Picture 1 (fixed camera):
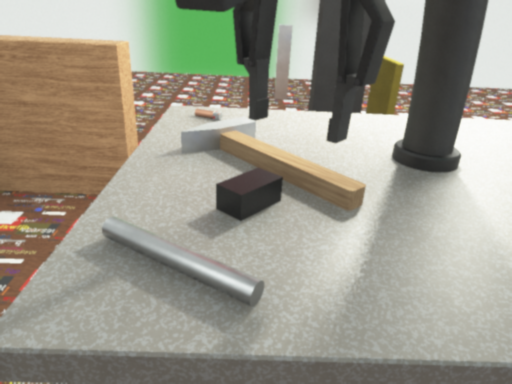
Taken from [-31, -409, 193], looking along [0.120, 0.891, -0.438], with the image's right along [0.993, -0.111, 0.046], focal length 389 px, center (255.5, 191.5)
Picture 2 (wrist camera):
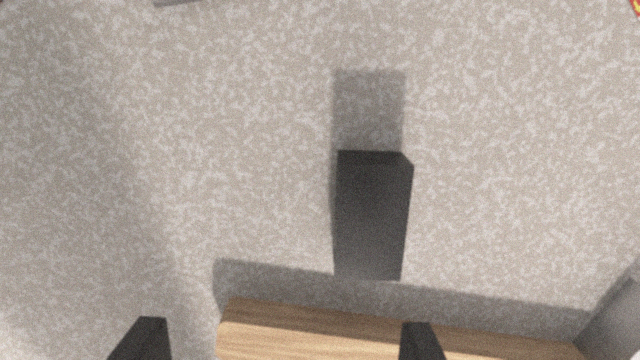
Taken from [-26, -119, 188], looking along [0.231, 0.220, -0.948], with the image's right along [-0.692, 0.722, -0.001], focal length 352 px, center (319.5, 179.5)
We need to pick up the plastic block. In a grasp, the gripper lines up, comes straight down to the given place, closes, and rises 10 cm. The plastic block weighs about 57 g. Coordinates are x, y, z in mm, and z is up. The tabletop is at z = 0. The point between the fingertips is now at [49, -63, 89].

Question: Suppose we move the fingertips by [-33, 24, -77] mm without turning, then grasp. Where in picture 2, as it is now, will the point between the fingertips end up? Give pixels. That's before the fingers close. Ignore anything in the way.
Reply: [370, 226]

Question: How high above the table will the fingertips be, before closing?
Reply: 13 mm

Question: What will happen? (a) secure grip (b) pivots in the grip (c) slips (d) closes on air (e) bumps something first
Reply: a

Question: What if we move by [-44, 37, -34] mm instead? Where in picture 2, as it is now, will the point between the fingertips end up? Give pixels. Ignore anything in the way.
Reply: [423, 270]

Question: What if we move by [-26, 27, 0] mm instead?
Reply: [392, 340]
